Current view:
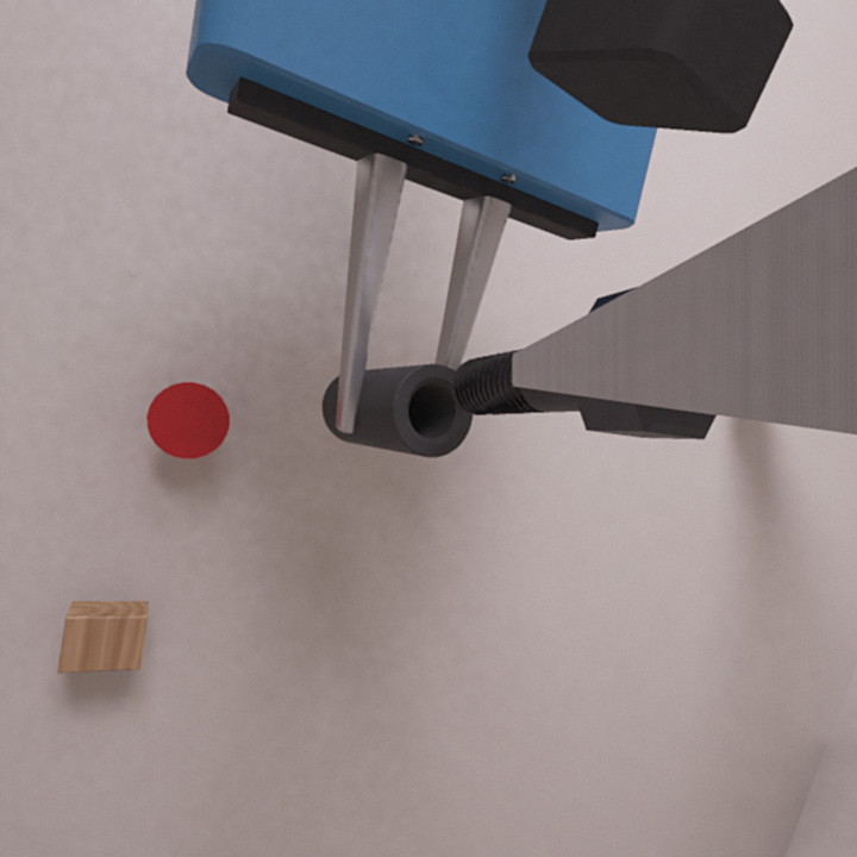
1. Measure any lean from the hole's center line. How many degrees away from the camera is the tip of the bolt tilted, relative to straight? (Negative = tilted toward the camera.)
5°
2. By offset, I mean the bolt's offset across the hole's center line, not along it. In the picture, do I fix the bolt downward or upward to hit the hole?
Fix it downward in the picture.
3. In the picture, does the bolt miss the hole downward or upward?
It misses upward in the picture.
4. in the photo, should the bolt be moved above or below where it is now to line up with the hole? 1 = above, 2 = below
2
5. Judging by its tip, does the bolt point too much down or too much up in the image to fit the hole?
down
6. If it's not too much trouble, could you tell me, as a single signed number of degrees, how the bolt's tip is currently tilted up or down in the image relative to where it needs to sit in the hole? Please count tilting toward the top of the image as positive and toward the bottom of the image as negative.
-3°
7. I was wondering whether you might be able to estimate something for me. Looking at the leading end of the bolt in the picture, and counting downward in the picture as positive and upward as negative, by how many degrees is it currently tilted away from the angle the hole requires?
+3°
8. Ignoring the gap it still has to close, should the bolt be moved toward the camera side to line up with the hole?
Yes
